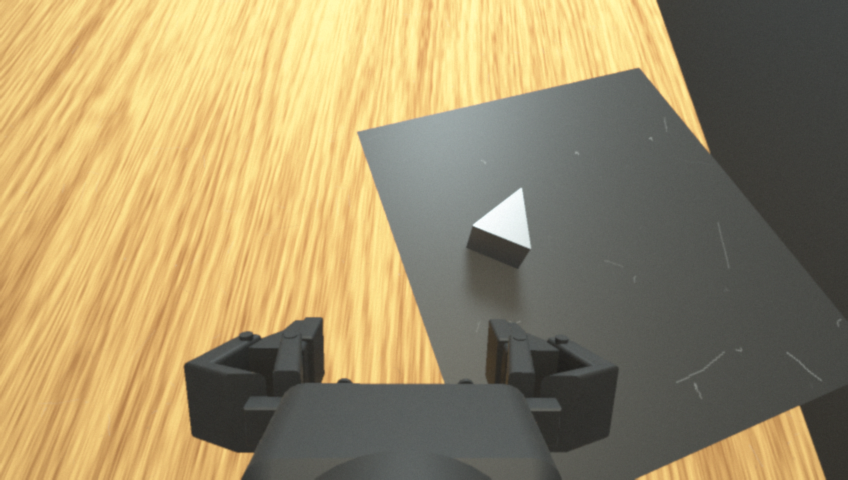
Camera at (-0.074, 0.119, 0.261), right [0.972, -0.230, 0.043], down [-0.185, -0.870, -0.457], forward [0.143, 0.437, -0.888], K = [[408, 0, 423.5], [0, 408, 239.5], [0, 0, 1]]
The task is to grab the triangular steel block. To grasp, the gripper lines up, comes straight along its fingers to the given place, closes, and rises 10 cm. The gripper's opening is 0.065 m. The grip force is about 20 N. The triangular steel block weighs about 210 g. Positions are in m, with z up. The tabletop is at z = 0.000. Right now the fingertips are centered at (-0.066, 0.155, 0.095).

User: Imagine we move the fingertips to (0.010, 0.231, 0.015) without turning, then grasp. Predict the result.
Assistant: It's held firmly, and lifts cleanly.

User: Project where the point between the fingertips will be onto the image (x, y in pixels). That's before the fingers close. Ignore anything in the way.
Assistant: (491, 238)

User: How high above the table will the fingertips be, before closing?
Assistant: 0.015 m

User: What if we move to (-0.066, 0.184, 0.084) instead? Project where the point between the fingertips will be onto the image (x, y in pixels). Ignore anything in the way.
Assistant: (392, 288)

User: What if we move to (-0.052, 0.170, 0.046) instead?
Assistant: (425, 334)

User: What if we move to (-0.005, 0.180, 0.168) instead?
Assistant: (593, 160)

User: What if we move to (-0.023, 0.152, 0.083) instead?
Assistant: (502, 336)

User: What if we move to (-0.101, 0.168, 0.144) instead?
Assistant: (280, 292)

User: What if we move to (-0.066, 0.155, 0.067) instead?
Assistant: (405, 359)

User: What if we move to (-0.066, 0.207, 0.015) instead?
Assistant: (388, 294)

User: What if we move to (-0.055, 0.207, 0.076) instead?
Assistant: (405, 249)
